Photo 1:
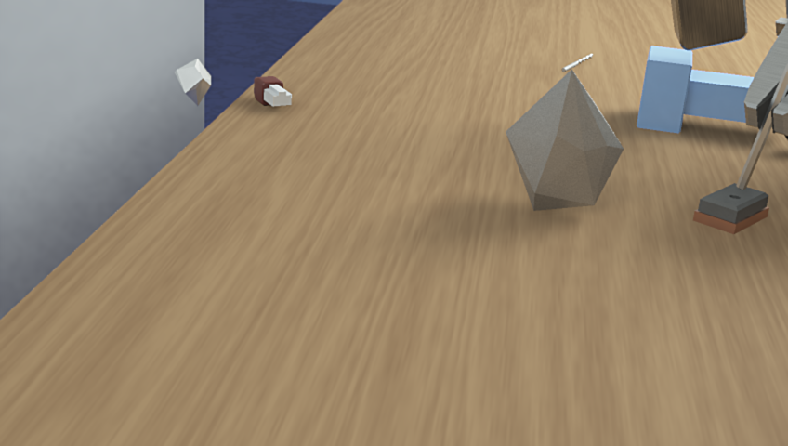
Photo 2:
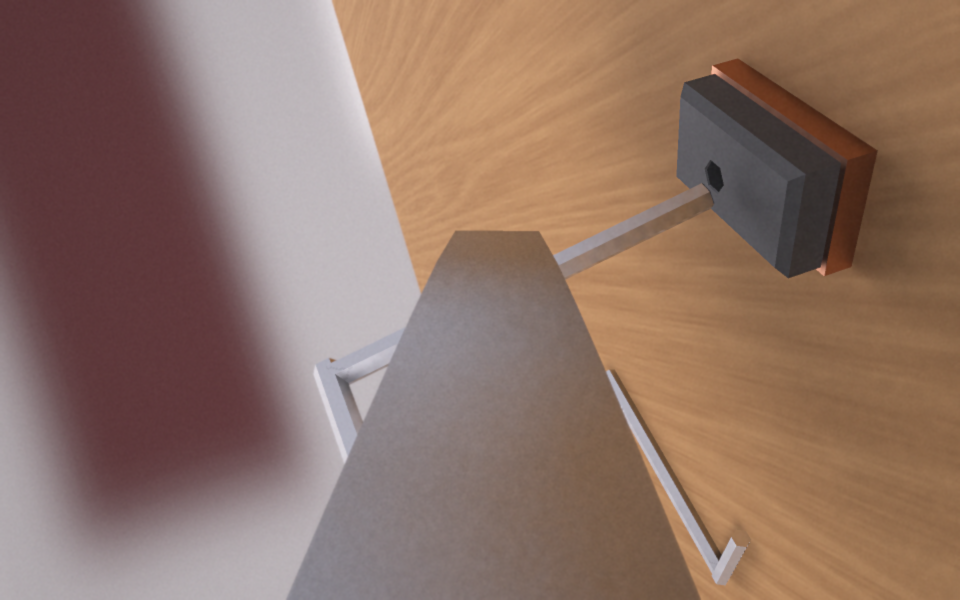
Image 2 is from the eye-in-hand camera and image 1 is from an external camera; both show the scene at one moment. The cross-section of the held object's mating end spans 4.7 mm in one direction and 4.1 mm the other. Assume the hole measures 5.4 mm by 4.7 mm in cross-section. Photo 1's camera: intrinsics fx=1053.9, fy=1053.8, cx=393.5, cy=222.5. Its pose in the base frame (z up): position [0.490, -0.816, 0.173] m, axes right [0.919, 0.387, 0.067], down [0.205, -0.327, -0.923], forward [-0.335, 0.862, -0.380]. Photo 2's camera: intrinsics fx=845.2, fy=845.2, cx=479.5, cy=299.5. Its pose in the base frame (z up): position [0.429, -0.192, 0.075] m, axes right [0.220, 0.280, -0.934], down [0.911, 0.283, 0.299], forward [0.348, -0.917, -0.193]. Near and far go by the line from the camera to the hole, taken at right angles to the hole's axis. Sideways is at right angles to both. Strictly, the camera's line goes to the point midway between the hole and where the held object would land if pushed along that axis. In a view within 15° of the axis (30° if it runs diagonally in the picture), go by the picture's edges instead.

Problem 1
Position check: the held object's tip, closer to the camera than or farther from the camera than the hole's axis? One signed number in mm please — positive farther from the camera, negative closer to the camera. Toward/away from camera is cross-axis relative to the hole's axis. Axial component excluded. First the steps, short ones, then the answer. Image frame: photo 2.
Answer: Photo 2: tip at (707, 195), hole at (714, 177)
Photo 1: tip at (740, 187), hole at (735, 196)
Let g be the gap along the axis, d the offset away from photo 2's camera, and s the offset downward in photo 2
s ≈ 2.6 mm
In photo 2 it looks 1.8 mm out along the axis: 0.88 g + 0.47 d = 1.8
In photo 1 it looks 4.7 mm out along the axis: 0.95 g - 0.31 d + 0.09 s = 4.7
Solving: g = 3.7 mm, d = -3.1 mm
Answer: -3.1
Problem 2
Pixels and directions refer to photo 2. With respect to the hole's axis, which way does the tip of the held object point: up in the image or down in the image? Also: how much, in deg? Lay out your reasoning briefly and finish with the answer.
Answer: Tip at (707, 195)
50 mm back along its center line: (430, 329)
If it were straight, that would be at (416, 286)
The difference has a component of 47.4 px down in the image
At about 6.44 px/mm, that's 47.4 / 6.44 = 7.4 mm
Its tail end leans asin(7.4 / 50) = 9° that way, so its tip points up in the image
Answer: 9° up
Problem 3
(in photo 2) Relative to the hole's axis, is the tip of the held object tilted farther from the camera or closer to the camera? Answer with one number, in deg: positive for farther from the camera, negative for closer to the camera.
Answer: -7
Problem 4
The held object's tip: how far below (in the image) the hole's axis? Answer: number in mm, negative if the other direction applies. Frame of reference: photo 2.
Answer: 2.6
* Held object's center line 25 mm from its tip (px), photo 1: (760, 141)
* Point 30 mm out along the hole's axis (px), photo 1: (747, 136)
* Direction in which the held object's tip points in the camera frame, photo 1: [-0.20, 0.85, 0.49]
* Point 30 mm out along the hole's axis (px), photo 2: (549, 227)
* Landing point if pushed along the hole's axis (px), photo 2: (727, 189)
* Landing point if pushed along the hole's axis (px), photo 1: (739, 194)
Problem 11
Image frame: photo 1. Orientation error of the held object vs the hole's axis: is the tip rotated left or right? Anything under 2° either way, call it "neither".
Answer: Left
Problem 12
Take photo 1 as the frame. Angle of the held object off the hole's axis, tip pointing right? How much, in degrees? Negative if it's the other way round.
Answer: -10
